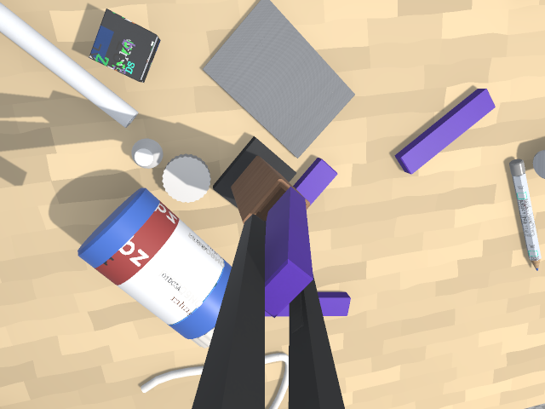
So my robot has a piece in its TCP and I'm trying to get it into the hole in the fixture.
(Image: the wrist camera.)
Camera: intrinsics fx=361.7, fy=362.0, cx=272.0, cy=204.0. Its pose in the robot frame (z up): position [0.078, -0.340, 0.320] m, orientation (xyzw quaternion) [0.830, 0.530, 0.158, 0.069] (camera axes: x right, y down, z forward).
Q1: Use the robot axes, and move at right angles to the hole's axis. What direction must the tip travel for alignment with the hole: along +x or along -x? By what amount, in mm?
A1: 3.6 mm +x
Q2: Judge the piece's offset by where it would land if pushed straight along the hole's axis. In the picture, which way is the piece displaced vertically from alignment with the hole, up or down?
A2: Up
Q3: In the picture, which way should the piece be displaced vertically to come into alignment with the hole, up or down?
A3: Down
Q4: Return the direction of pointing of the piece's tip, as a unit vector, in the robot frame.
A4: [0.09, 0.23, -0.97]
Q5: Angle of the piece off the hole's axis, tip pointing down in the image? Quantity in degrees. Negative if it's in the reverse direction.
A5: -1
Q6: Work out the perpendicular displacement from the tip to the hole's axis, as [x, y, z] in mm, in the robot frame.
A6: [3.6, -6.4, 0.0]
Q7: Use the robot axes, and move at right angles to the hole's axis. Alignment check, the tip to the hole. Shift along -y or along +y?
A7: -y
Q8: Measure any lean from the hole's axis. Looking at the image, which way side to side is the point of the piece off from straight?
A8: Right
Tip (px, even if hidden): [286, 204]
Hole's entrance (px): [276, 213]
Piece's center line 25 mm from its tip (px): [285, 220]
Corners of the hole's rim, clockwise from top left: [280, 187], [302, 205], [273, 238], [251, 221]
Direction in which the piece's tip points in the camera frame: [0.06, -0.30, 0.95]
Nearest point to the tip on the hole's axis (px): [278, 215]
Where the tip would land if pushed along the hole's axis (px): [284, 202]
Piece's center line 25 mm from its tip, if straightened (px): [298, 219]
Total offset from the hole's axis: 7.4 mm
